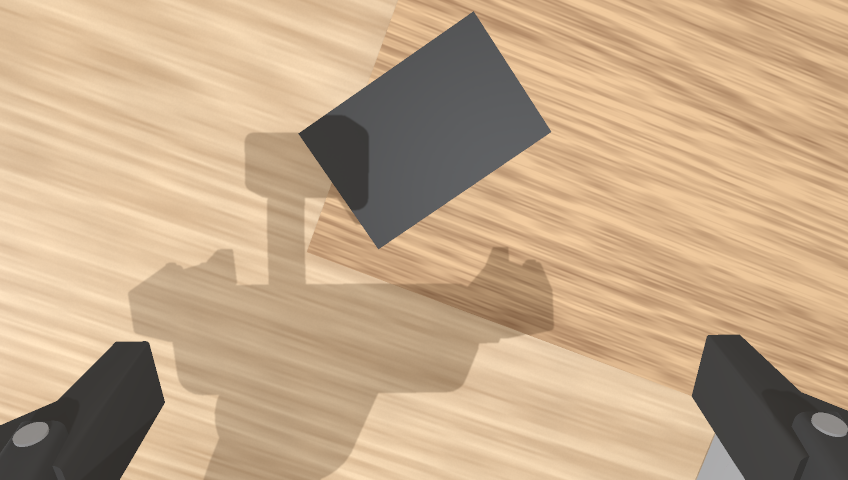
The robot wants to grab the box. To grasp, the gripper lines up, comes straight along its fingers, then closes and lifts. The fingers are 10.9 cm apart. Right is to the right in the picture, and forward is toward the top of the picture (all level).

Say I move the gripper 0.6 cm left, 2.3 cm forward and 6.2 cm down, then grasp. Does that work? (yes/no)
no

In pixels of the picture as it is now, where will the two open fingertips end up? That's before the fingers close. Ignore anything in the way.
(227, 233) and (584, 229)
